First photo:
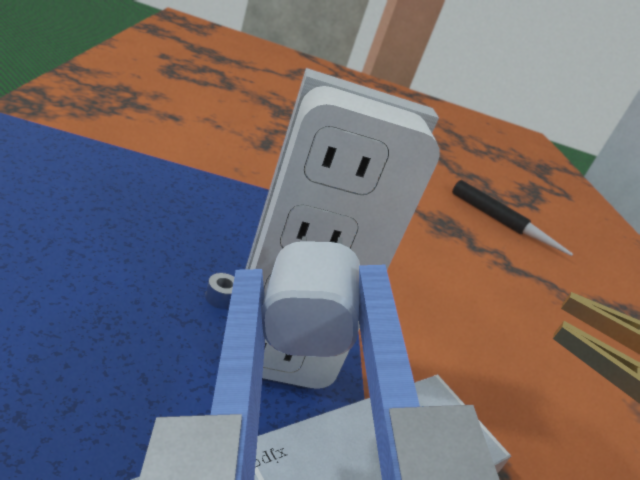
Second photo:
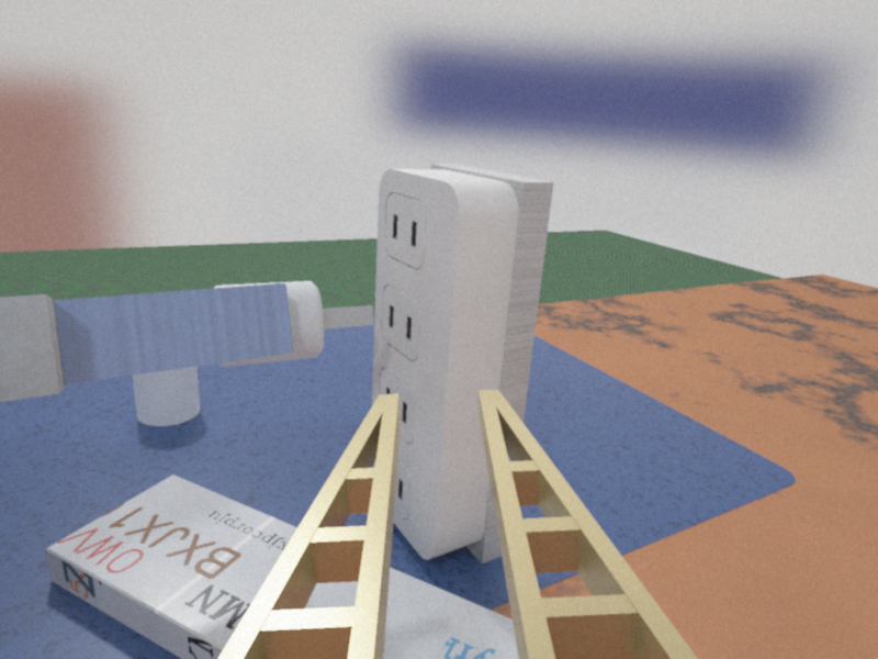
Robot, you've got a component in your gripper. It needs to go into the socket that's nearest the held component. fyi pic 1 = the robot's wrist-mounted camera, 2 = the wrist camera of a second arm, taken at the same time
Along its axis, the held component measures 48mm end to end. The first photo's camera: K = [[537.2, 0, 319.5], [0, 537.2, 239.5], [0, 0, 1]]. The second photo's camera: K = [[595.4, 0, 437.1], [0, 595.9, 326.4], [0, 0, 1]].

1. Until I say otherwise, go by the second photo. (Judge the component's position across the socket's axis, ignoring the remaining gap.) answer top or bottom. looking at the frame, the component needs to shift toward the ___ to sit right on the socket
bottom

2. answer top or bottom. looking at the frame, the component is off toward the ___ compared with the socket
top

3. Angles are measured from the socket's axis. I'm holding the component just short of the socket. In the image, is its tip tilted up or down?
Down

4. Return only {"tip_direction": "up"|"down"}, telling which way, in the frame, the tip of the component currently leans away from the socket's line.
{"tip_direction": "down"}

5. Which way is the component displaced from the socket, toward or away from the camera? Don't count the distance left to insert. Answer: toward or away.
toward

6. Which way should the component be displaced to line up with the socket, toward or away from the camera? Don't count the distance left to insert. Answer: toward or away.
away

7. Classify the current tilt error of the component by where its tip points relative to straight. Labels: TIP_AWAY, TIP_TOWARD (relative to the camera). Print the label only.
TIP_TOWARD
